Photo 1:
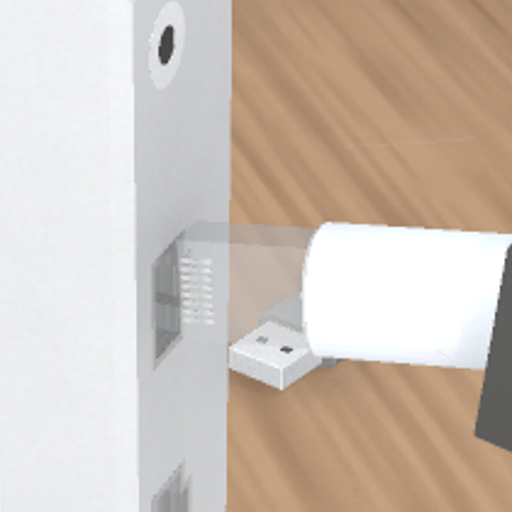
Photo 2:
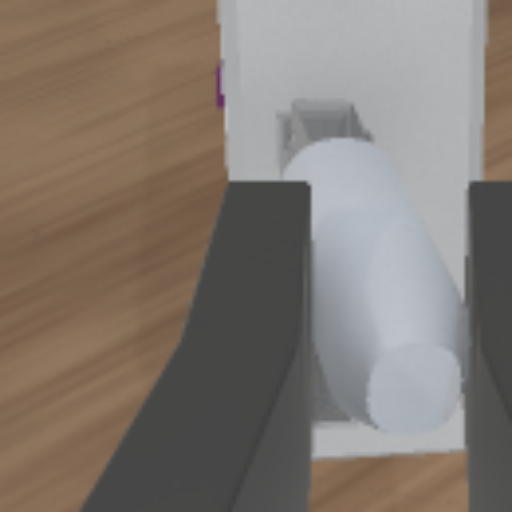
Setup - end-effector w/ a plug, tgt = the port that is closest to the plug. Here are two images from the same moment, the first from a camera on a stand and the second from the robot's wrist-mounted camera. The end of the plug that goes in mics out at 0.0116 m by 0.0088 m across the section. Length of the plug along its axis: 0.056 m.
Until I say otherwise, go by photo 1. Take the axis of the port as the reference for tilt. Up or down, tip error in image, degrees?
Down 8.0°
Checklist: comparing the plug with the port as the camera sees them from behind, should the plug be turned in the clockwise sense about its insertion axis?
No
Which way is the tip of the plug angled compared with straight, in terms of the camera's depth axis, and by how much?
Toward the camera, 2.0°
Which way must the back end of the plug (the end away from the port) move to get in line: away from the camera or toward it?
Toward it
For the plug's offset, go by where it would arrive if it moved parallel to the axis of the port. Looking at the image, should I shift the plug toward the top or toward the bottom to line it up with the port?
Shift it toward the bottom of the image.
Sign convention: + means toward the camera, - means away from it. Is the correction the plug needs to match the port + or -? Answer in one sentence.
The correction is -.
